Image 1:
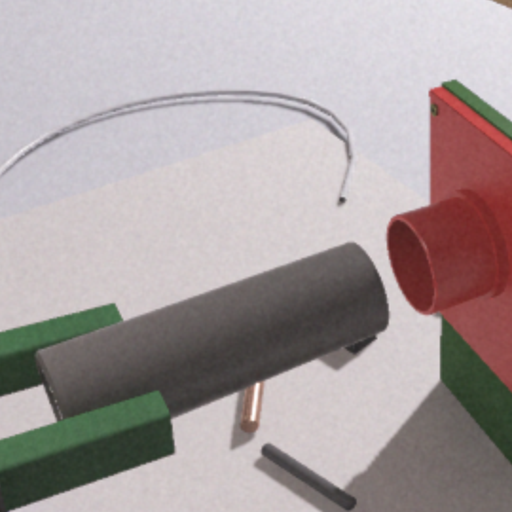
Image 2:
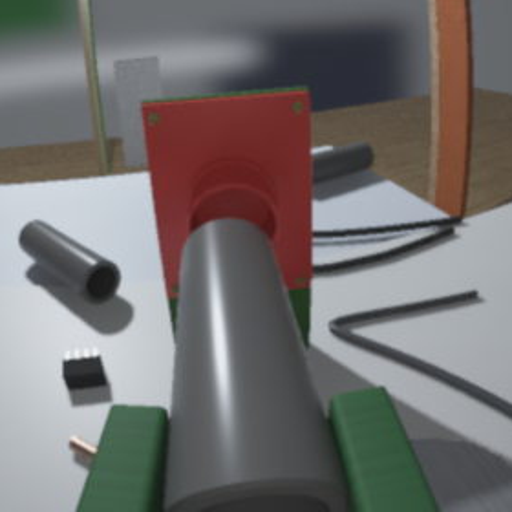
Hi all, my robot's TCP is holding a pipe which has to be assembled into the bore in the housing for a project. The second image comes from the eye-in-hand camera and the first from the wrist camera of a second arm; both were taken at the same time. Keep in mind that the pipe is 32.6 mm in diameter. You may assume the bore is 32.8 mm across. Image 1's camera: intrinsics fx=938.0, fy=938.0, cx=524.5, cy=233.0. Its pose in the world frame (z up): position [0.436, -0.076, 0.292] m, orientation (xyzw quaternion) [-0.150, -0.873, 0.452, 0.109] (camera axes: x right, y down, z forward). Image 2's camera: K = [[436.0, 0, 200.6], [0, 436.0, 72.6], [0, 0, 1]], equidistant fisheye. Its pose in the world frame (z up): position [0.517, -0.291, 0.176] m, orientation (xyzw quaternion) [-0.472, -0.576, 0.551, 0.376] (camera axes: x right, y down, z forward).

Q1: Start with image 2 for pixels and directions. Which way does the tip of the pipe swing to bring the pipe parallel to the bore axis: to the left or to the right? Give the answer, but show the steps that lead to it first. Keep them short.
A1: Tip at [227, 259]
50 mm back along its center line: [239, 354]
If it were straight, that would be at [228, 354]
The difference has a component of 10.2 px to the right
At about 3.96 px/mm, that's 10.2 / 3.96 = 2.6 mm
Its back end leans asin(2.6 / 50) = 3° that way, so its tip points to the left
Final answer: right
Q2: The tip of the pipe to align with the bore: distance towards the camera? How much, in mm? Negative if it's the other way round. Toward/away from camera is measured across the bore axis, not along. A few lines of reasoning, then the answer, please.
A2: Image 2: tip at [227, 259], bore at [233, 227]
Image 1: tip at [364, 287], bore at [410, 266]
Let g be the gap along the axis, d the offset away from image 2's camera, and s the offset to the right in image 2
s ≈ -2.3 mm
In image 2 it looks 11.4 mm out along the axis: 0.45 g + 0.89 d + 0.01 s = 11.4
In image 1 it looks 16.7 mm out along the axis: 0.93 g + 0.25 d - 0.28 s = 16.7
Solving: g = 16.0 mm, d = 4.8 mm
Final answer: 4.8
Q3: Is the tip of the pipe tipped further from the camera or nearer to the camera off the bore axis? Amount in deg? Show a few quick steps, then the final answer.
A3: Tip at [227, 259]
50 mm back along its center line: [239, 354]
If it were straight, that would be at [228, 354]
The difference has a component of 0.2 px nearer to the camera
At about 2.68 px/mm, that's 0.2 / 2.68 = 0.1 mm
Its back end leans asin(0.1 / 50) = 0° that way
Final answer: 0°
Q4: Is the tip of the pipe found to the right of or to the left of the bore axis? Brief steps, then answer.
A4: Tip at [227, 259], bore at [233, 227]
Gap along the axis ≈ 16.0 mm
Pushed straight in, it lands at [227, 238]
Its miss has a component of 6.1 px to the left
Scale that way ≈ 2.61 px/mm
Offset = 6.1 / 2.61 = 2.3 mm
Final answer: left
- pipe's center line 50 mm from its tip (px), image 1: [222, 341]
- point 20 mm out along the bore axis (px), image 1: [356, 284]
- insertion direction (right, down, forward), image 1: [0.83, -0.28, 0.49]
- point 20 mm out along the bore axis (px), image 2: [234, 253]
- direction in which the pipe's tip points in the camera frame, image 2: [0.00, -0.11, 0.99]
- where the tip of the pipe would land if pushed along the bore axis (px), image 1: [406, 272]
